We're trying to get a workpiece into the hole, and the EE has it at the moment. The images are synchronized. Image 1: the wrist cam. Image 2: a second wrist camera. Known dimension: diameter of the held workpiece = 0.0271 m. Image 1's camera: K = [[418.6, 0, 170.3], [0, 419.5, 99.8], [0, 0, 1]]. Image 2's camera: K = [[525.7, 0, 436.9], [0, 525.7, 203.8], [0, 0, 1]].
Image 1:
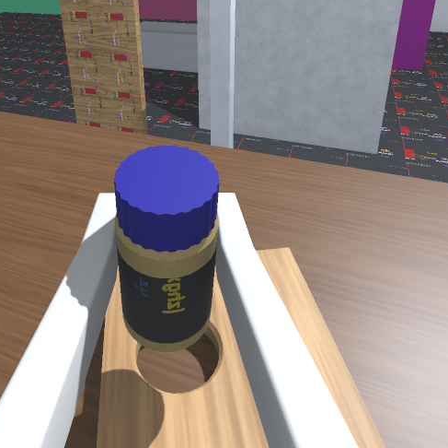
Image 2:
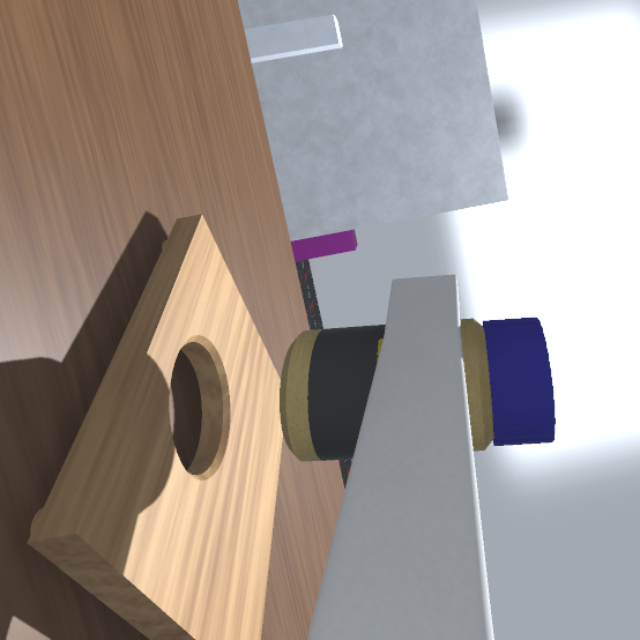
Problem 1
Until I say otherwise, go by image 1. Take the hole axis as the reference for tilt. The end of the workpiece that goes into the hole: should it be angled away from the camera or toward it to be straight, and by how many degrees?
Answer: Toward the camera, 7.3°
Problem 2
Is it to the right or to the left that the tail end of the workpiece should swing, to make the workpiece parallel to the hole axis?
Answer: left
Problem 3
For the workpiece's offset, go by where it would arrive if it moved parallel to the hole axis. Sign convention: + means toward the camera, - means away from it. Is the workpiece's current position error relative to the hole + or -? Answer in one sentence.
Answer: The error is +.
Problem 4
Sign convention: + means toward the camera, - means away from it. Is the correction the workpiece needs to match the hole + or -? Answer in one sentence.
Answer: The correction is -.
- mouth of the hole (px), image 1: [176, 347]
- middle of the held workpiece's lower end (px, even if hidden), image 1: [166, 311]
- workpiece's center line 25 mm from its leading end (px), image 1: [166, 256]
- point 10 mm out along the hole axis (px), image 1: [175, 326]
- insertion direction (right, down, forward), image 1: [0.04, 0.92, 0.39]
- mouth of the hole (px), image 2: [203, 404]
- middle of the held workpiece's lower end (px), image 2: [297, 394]
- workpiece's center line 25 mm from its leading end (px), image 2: [410, 386]
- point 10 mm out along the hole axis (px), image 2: [247, 395]
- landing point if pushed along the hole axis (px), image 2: [194, 414]
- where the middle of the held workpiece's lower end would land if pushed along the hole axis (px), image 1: [170, 361]
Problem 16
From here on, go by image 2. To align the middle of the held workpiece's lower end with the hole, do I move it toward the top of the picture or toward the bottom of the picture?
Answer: up
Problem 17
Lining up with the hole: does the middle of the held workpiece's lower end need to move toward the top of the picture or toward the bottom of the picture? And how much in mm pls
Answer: up, 2 mm
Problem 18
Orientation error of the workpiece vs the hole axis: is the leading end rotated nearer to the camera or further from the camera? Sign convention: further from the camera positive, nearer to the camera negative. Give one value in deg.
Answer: 3.0
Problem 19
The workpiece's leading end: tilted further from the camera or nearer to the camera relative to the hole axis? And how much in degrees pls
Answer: further, 3.0°
